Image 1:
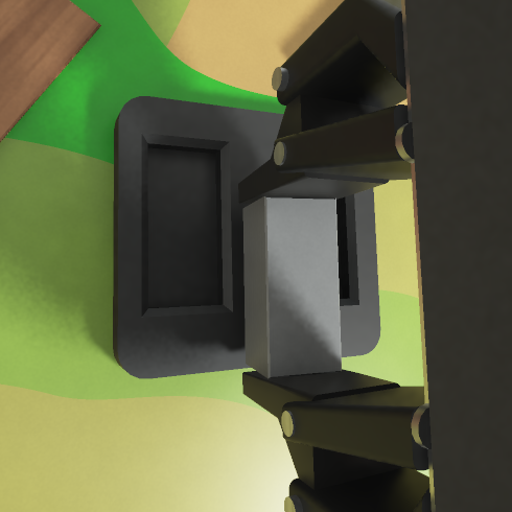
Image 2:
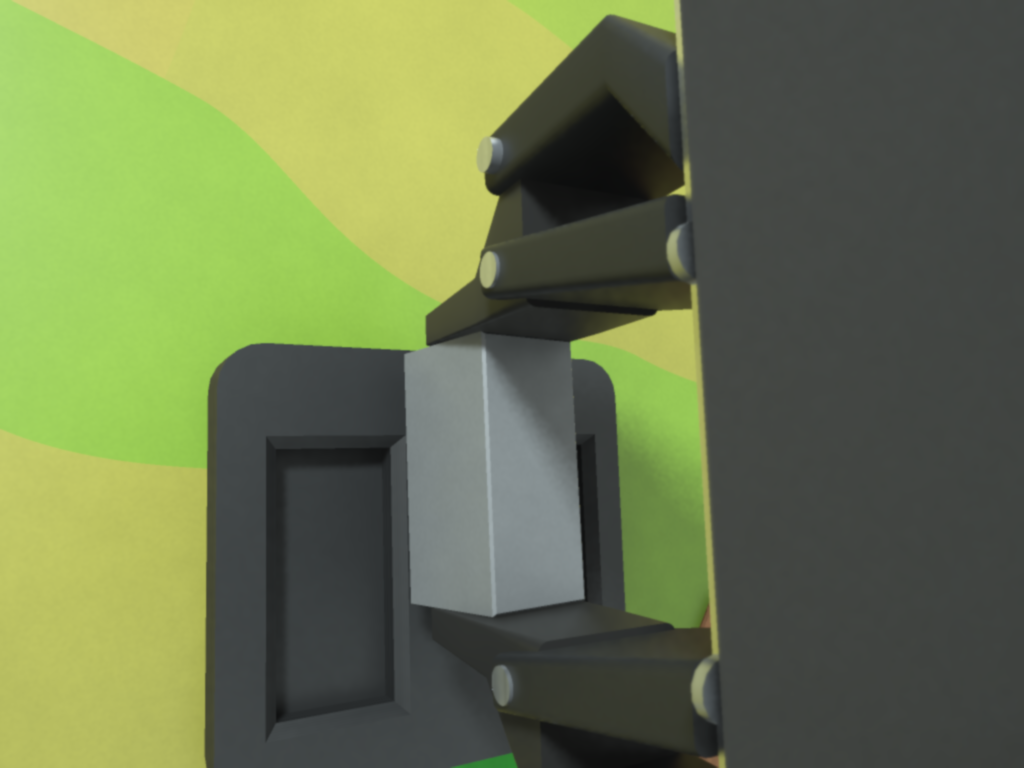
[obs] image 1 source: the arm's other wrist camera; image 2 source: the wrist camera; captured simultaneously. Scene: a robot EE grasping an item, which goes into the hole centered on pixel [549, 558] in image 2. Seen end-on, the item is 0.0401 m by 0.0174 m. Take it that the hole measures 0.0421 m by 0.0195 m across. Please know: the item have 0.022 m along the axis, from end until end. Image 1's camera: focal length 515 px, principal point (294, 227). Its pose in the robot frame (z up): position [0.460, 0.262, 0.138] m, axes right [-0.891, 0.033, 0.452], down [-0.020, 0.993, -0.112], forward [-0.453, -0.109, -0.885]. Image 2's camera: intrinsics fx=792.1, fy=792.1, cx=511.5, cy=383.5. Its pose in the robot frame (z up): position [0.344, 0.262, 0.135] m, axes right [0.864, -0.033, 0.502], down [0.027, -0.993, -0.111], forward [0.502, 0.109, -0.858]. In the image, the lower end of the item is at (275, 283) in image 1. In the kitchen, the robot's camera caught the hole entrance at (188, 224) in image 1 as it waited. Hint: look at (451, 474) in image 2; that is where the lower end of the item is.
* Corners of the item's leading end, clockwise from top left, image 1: (244, 210), (303, 211), (307, 356), (246, 361)
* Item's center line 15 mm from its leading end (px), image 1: (293, 284)
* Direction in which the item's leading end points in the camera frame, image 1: [-0.32, 0.09, 0.94]
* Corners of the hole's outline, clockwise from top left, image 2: (499, 445), (587, 444), (596, 666), (507, 683)
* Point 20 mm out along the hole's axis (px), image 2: (615, 567)
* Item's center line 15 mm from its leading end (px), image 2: (505, 471)
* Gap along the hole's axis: 4.9 mm
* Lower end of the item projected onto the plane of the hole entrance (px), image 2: (438, 475)
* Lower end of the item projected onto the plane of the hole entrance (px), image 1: (268, 284)

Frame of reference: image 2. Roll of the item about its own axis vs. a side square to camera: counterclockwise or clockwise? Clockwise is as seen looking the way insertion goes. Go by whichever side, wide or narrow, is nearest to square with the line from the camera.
Clockwise

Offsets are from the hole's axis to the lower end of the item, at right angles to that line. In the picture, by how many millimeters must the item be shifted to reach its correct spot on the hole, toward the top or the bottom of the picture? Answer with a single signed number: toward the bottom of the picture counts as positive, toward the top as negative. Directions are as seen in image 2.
+13.3 mm

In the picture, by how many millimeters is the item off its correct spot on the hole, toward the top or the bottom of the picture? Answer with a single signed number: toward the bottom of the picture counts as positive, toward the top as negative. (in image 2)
-13.3 mm

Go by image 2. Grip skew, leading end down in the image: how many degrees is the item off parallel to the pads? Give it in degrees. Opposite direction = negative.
1

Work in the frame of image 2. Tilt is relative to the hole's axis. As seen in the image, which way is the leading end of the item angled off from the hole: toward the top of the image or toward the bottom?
bottom

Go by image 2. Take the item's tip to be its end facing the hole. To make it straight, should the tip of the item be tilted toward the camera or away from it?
The tip should be tilted 8° away from the camera.

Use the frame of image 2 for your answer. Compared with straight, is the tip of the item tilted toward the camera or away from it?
The tip is tilted 8° toward the camera.

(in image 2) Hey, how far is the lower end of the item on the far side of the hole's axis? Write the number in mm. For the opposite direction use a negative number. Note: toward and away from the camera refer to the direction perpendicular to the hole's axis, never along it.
-23.9

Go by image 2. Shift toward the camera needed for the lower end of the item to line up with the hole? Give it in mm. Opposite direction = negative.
-23.9

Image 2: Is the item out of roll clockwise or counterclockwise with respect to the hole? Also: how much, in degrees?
0 deg

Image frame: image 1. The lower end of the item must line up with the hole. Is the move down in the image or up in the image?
Up

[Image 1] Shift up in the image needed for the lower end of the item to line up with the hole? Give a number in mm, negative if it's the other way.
19.7
